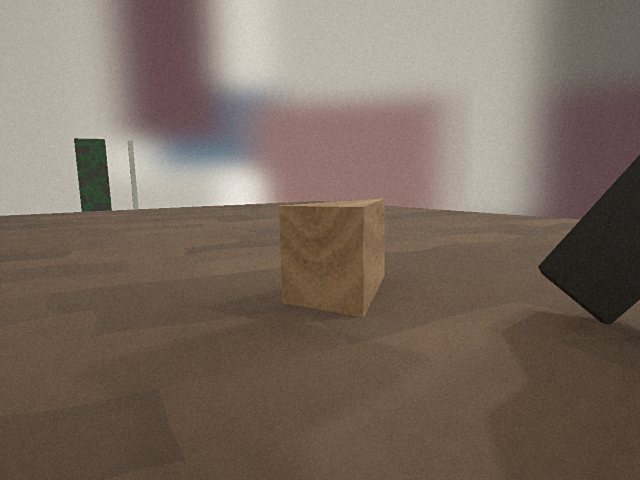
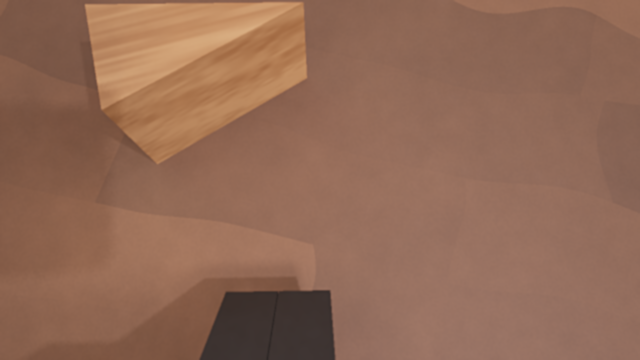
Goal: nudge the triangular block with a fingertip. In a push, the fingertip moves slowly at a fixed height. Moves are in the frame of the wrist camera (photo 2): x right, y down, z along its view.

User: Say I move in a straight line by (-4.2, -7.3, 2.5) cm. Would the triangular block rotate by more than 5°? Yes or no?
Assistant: Yes

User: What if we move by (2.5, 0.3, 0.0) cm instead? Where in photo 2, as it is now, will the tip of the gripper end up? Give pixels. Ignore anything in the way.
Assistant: (375, 337)
